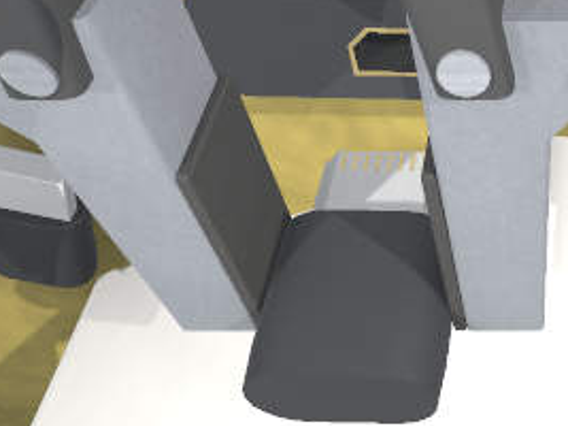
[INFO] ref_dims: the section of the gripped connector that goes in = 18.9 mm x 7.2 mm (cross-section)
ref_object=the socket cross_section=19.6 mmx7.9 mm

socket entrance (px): (414, 53)
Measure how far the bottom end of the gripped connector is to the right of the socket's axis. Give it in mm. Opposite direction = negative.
0
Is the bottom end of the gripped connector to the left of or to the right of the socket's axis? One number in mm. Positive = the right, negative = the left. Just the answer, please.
0
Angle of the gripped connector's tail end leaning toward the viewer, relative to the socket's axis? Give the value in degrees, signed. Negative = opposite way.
-2
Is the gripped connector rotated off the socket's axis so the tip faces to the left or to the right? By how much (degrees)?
1° right
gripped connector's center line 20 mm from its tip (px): (366, 280)
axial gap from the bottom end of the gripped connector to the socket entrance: 26 mm
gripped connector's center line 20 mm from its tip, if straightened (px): (369, 277)
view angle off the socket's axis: 39°
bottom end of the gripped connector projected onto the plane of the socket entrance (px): (414, 54)
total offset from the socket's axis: 0 mm
